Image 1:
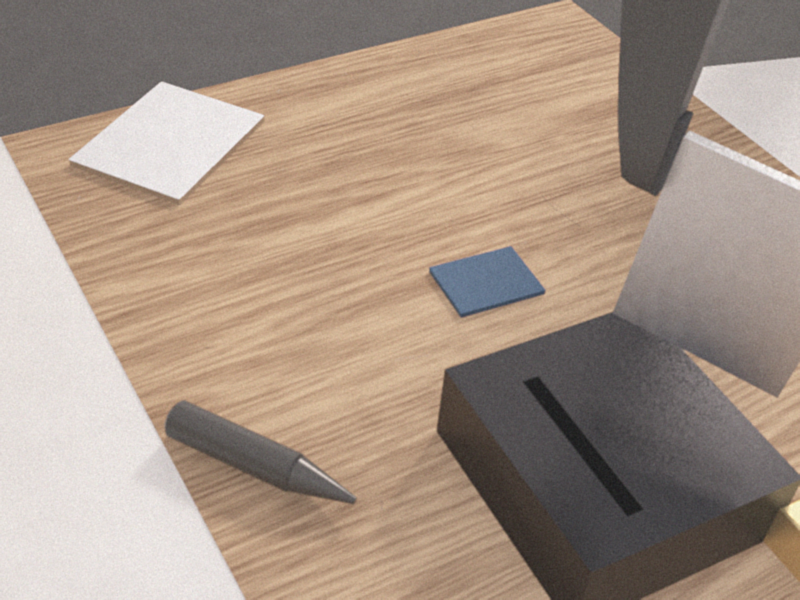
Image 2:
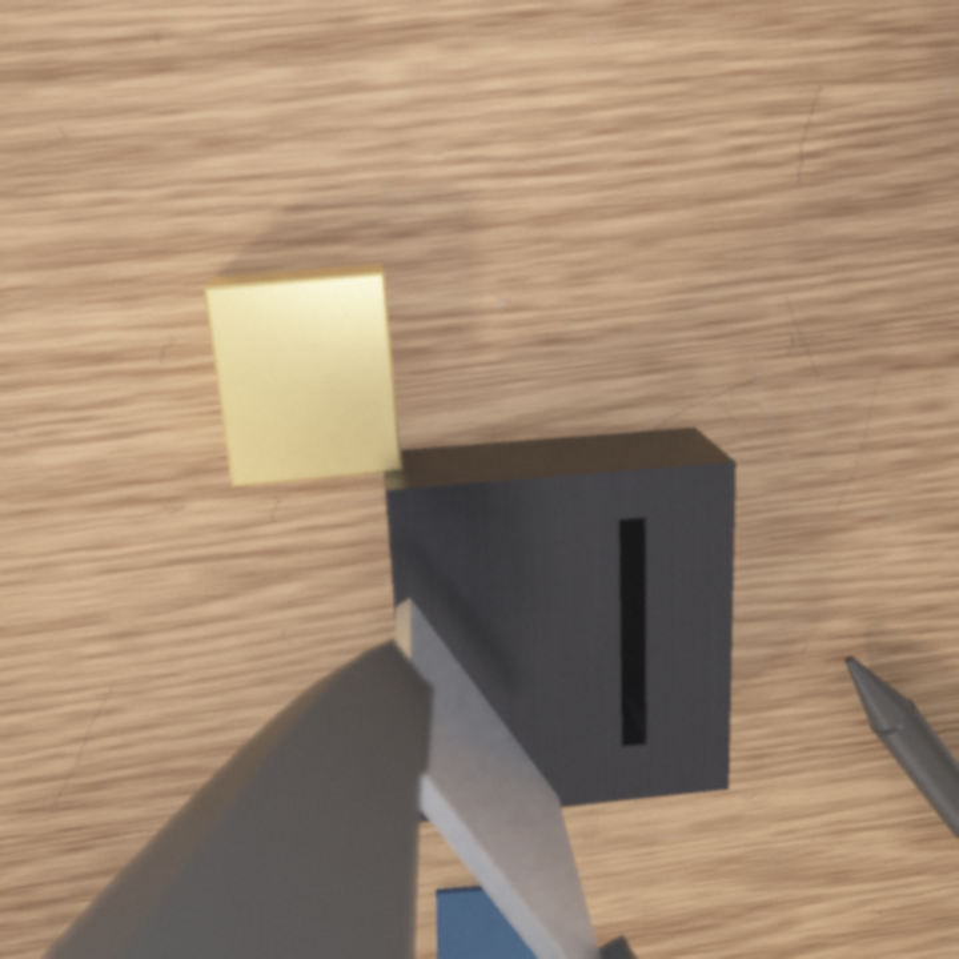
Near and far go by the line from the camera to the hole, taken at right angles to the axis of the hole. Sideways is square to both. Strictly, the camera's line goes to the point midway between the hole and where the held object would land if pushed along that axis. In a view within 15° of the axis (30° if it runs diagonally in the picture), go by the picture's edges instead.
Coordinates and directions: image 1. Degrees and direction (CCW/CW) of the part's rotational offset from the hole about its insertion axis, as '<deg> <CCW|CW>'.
31 CCW

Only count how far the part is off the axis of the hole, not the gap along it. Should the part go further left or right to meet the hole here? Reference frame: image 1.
left

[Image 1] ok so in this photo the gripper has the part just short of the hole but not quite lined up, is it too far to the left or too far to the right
too far to the right

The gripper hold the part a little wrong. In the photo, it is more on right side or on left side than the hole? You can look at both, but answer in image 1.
Right side

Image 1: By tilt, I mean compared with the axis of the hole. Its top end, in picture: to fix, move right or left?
left

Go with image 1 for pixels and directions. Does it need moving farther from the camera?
No.
